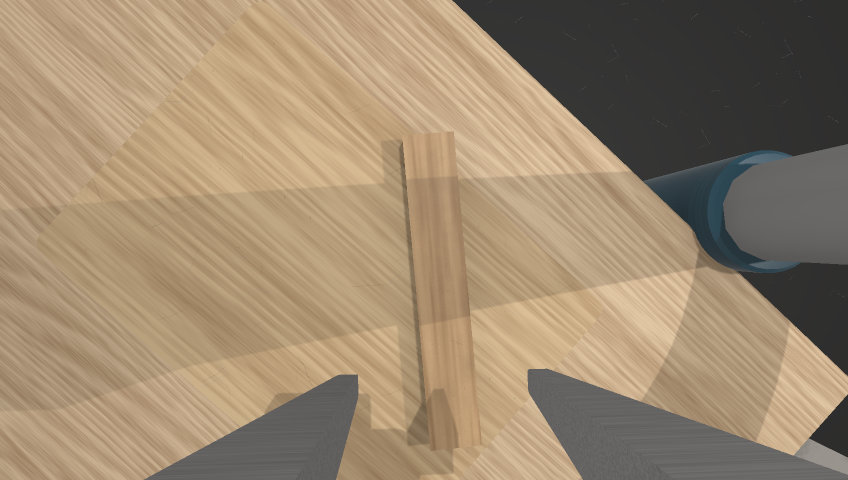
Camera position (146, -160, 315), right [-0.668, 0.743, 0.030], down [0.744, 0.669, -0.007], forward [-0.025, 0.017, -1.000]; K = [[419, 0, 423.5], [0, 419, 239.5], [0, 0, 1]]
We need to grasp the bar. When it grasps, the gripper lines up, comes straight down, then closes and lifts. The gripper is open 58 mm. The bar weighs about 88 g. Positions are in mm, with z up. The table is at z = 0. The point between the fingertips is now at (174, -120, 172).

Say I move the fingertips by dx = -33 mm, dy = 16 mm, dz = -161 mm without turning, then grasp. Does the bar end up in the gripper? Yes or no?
No

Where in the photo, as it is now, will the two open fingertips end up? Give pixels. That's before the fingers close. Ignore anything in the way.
(434, 290) and (513, 288)
